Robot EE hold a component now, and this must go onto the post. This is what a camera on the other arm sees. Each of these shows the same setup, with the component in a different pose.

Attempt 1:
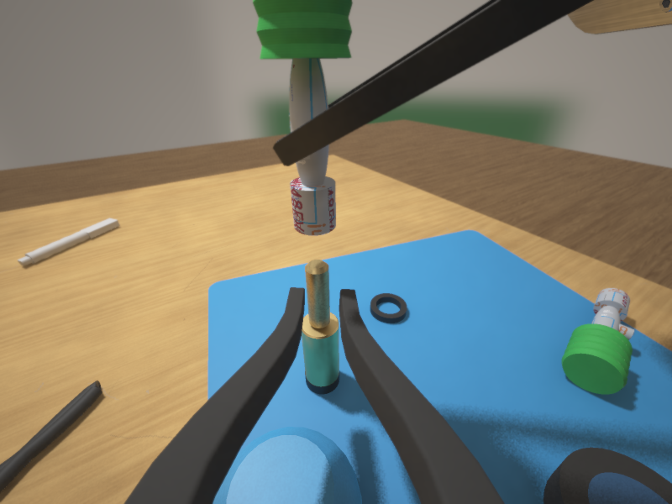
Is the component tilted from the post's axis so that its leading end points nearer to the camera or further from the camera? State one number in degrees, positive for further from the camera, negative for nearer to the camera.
0.1

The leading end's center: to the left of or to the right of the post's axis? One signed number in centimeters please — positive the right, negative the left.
0.02

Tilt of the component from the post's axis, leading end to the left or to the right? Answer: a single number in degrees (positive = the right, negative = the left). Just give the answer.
0.1

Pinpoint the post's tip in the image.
(316, 263)

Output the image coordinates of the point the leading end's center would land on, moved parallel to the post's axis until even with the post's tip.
(317, 263)

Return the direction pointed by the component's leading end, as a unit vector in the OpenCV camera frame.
[0.01, 0.84, 0.54]

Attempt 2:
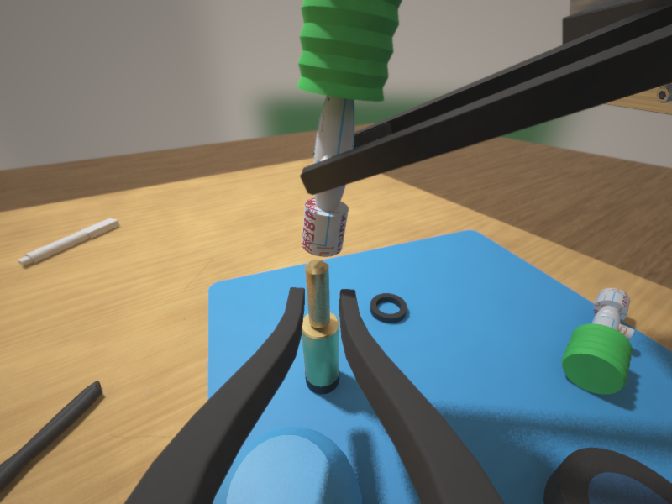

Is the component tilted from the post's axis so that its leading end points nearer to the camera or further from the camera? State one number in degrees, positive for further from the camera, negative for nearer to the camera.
1.1

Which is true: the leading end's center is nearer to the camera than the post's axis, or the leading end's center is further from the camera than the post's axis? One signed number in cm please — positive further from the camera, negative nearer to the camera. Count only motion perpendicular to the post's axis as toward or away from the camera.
-0.13

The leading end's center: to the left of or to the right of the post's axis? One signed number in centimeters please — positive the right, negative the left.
0.23

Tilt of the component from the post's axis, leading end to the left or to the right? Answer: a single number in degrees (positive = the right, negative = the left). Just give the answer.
-7.9

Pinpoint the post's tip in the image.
(316, 263)

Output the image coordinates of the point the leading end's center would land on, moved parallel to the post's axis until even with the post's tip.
(322, 265)

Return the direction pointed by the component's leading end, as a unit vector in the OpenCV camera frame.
[-0.13, 0.83, 0.54]

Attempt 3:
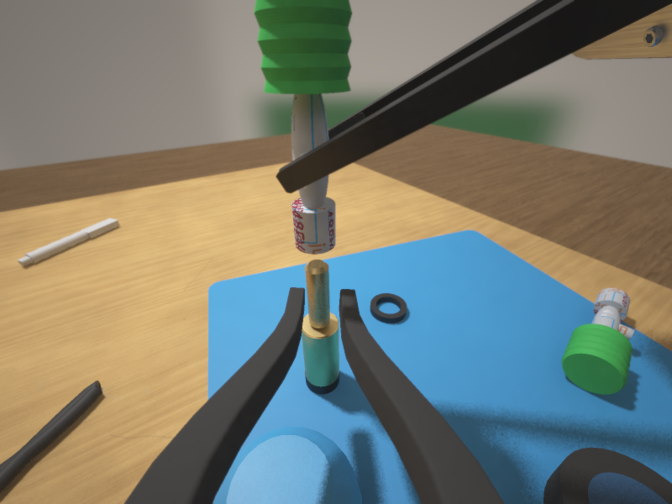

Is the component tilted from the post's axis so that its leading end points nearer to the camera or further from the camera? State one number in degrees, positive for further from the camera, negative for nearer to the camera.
0.0

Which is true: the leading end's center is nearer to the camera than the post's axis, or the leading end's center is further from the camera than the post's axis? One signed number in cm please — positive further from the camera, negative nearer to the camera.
0.00

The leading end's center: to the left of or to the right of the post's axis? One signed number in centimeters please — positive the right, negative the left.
0.00

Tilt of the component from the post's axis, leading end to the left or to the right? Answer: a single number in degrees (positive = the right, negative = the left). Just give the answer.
0.0

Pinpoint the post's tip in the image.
(316, 263)

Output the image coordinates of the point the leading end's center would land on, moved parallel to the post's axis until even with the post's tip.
(316, 263)

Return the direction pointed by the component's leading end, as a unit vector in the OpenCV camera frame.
[0.01, 0.84, 0.54]

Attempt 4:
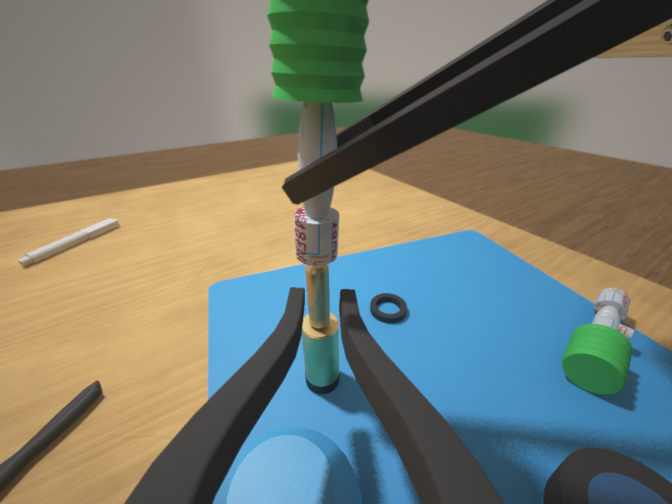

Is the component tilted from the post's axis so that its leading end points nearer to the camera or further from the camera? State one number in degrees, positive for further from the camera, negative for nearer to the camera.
-0.3

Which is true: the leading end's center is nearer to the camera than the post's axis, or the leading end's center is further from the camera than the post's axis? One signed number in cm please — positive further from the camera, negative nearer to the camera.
-0.52

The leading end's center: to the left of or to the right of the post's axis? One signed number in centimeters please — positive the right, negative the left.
0.01

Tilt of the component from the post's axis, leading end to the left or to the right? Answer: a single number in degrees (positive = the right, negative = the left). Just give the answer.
-2.9

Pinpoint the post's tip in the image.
(316, 263)

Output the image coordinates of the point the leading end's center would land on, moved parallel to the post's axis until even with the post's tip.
(317, 271)

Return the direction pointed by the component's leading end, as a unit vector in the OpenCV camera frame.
[-0.04, 0.85, 0.53]

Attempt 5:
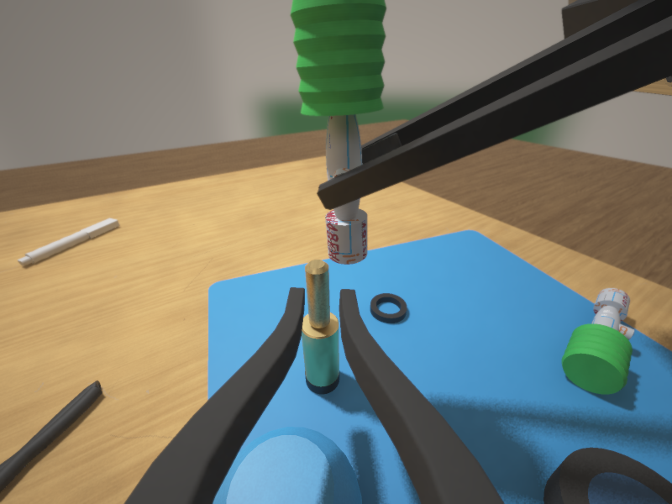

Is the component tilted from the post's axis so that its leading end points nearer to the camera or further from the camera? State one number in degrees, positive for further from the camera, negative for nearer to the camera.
-0.6

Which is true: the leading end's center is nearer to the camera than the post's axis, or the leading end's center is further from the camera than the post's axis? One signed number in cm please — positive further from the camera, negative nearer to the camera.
0.06

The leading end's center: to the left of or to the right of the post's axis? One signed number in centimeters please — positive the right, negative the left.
1.23

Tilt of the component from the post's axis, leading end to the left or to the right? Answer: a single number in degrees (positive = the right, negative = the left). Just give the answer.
2.7

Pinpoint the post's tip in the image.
(316, 263)

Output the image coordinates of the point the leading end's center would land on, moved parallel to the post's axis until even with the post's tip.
(347, 262)

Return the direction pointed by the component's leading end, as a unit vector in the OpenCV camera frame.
[0.05, 0.85, 0.53]

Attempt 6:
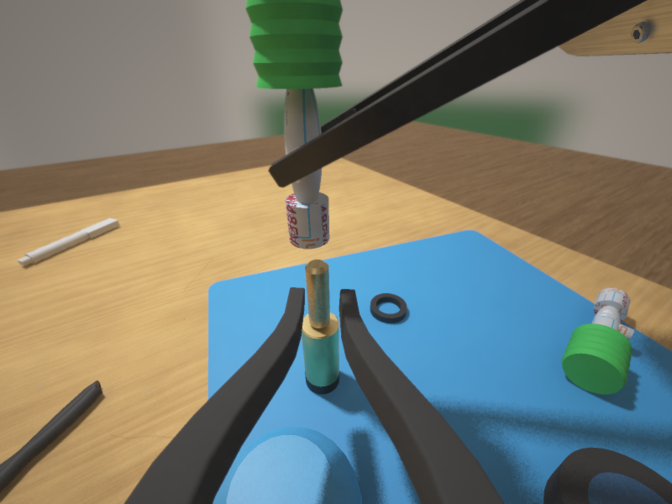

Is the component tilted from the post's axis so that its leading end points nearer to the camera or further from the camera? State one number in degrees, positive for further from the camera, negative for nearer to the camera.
0.0

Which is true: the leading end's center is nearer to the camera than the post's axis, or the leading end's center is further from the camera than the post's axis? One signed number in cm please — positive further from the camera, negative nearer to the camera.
0.22

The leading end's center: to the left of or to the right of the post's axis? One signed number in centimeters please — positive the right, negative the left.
-0.22

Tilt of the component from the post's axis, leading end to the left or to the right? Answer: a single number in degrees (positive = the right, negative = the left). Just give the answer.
0.0

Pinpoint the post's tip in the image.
(316, 263)

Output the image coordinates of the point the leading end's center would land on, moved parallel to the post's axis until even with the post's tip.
(311, 261)

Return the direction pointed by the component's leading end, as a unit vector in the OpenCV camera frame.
[0.01, 0.84, 0.54]
